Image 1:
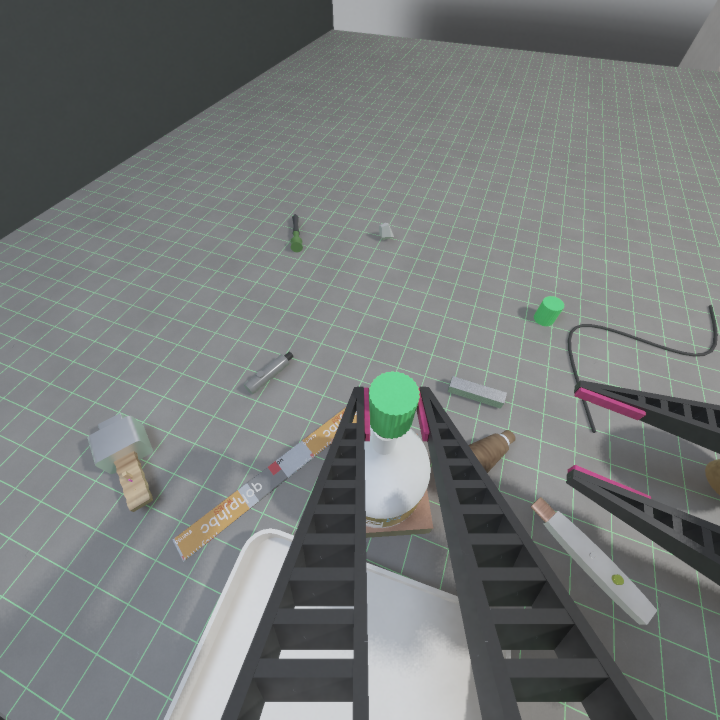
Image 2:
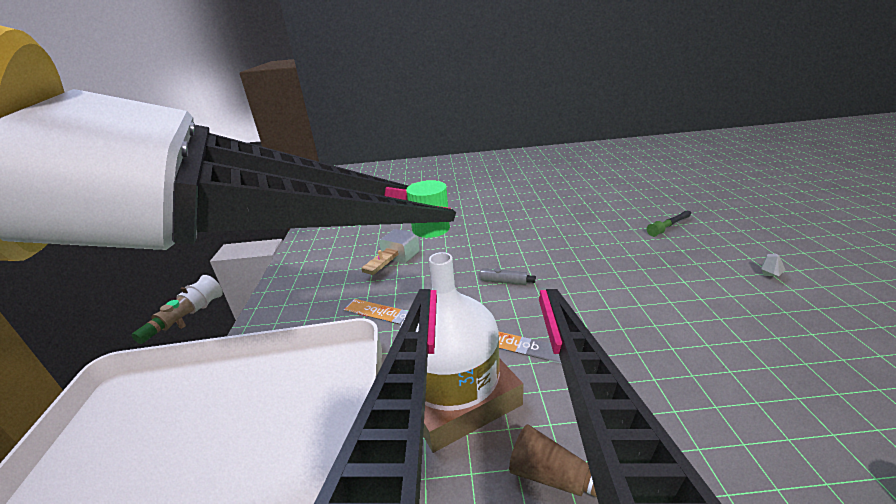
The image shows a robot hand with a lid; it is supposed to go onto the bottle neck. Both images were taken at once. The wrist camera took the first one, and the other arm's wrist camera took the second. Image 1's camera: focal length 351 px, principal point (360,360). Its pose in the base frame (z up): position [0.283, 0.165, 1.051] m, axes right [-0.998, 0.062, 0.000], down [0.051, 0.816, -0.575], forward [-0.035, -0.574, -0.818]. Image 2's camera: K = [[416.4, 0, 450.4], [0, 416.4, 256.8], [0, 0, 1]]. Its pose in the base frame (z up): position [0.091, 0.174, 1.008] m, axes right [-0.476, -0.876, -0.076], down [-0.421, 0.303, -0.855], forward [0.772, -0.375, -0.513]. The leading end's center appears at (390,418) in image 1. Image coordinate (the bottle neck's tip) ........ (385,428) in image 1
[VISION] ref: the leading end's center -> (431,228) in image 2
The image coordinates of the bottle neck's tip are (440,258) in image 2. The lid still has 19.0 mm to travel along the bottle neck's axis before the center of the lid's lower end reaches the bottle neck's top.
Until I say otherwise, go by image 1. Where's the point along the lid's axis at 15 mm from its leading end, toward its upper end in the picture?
(392,401)
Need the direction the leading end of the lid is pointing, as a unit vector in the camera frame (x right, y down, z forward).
[0.00, 0.57, 0.82]
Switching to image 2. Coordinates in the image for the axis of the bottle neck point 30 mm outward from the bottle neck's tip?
(435,206)
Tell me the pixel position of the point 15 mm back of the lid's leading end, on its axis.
(427,201)
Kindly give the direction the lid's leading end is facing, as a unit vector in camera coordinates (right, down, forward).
[0.08, 0.85, 0.51]
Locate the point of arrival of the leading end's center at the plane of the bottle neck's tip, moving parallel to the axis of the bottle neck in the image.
(434,260)
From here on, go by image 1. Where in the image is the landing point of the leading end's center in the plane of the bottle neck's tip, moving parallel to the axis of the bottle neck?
(387,435)
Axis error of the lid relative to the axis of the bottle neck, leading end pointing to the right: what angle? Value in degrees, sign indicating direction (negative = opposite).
0
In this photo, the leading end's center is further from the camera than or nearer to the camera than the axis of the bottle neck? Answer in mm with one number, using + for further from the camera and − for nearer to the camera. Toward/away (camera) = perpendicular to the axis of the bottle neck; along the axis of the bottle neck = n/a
-3.5
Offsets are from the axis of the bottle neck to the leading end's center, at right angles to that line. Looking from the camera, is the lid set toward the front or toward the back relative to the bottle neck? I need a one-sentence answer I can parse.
It is set toward the front.
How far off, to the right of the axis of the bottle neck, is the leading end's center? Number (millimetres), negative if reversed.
+1.2
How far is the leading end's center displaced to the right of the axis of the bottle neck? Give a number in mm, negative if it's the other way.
+1.2
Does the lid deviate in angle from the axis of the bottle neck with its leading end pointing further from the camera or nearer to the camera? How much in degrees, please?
0°
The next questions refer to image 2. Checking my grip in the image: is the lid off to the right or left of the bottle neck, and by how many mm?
Left, 3.2 mm
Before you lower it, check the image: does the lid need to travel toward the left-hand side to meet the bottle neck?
No
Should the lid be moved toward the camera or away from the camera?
away from the camera
